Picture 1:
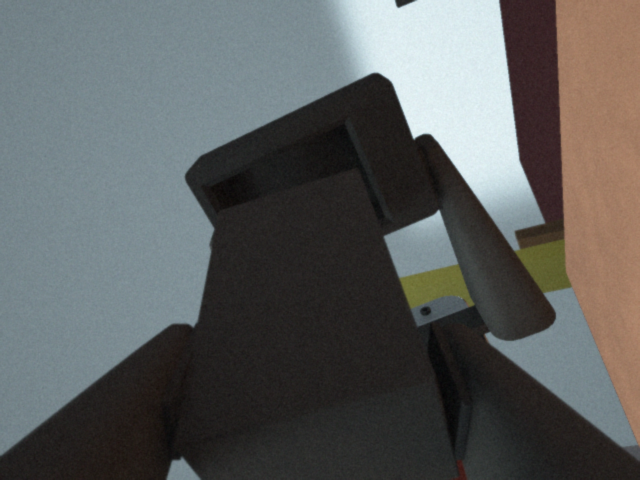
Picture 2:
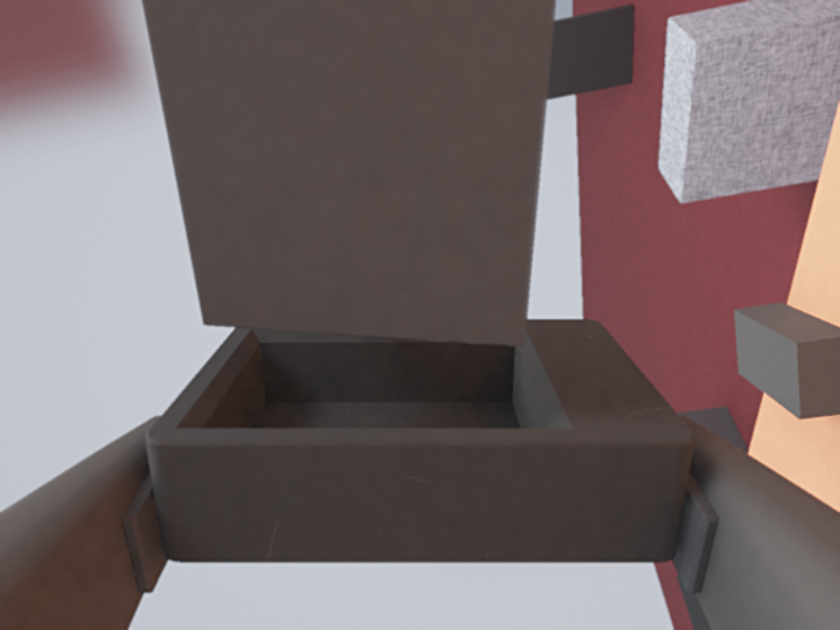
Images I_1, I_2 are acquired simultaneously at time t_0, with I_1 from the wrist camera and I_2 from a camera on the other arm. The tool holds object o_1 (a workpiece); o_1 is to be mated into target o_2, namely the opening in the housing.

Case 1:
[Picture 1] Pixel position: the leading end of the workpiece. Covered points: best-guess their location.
(302, 228)
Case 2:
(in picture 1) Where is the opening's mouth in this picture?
(299, 204)
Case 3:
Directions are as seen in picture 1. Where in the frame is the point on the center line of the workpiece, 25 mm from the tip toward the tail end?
(308, 279)
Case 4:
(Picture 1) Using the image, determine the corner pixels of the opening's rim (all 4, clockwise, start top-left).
(208, 188), (345, 124), (386, 219), (258, 273)
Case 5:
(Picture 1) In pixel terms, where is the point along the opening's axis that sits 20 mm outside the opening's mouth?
(297, 228)
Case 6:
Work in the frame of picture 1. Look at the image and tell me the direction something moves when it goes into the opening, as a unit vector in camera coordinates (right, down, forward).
[-0.02, -0.41, 0.91]
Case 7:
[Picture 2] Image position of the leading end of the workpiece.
(380, 290)
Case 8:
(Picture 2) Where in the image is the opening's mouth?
(382, 369)
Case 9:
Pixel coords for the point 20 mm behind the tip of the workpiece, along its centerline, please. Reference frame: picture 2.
(375, 153)
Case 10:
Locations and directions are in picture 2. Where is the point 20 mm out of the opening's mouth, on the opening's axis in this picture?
(379, 245)
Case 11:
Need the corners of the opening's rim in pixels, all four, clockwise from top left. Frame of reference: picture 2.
(259, 332), (516, 332), (554, 421), (195, 421)
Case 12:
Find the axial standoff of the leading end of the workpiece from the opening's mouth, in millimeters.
14
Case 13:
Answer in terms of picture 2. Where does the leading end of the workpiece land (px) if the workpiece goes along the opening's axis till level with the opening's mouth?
(381, 377)
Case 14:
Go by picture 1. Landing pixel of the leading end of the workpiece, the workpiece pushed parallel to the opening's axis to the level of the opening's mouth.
(303, 211)
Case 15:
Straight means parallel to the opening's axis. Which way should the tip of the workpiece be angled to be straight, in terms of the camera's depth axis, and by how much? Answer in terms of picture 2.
Toward the camera, 9°
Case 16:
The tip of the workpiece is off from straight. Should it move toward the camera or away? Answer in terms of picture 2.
toward
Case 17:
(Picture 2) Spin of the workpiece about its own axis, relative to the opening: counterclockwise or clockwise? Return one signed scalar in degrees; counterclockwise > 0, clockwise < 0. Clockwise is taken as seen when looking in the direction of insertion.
-8
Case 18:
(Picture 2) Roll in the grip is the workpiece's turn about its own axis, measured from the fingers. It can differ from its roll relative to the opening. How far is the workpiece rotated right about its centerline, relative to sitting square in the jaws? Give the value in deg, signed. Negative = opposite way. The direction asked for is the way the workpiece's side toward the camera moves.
17
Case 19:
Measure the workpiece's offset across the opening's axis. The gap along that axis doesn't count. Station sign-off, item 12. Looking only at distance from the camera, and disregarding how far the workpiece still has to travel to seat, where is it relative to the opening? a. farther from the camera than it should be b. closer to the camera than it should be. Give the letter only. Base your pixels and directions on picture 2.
b
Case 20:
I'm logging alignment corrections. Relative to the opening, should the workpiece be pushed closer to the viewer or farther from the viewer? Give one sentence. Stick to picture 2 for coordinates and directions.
It should be pushed farther from the viewer.
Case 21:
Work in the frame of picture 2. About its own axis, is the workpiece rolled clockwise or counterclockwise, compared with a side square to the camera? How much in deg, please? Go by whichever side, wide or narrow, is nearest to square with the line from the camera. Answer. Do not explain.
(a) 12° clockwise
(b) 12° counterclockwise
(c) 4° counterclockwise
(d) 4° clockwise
a
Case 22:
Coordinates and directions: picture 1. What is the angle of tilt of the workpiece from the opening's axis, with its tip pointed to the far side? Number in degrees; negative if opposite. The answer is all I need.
-8
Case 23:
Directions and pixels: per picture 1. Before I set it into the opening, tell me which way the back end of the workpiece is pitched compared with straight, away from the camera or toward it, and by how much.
Away from the camera by 8°
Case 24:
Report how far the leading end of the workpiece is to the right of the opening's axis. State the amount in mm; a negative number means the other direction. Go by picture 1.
2
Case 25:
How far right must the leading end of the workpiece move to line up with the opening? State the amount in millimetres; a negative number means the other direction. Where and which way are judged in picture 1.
-2
